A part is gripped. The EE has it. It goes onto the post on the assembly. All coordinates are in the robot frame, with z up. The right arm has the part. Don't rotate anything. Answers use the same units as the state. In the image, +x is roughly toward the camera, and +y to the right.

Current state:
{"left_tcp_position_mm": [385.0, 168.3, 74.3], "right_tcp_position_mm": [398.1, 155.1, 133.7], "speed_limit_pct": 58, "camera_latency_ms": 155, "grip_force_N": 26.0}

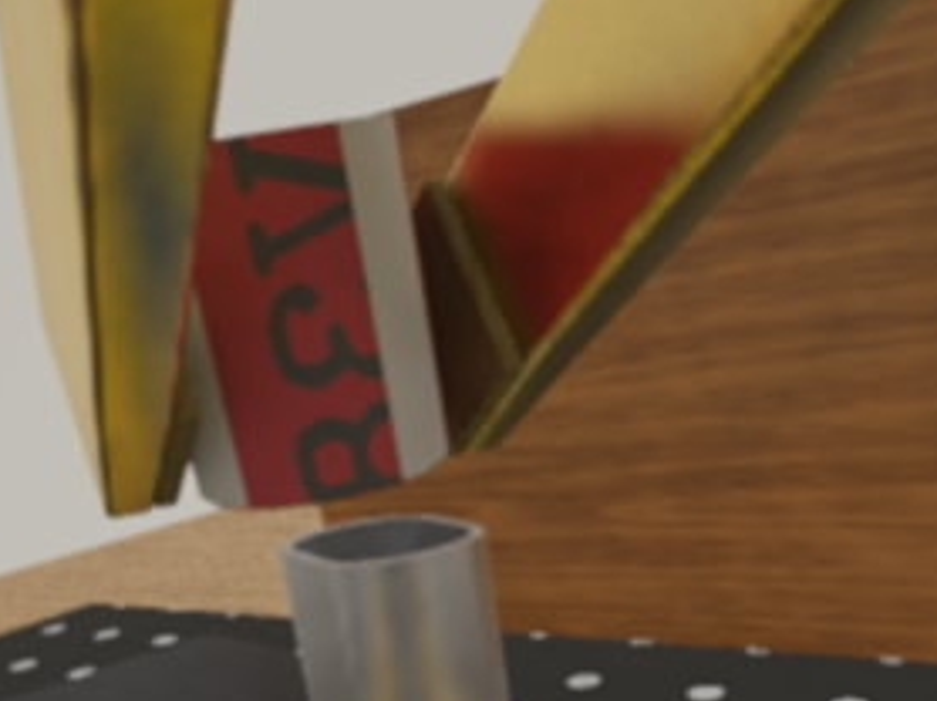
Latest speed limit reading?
58%
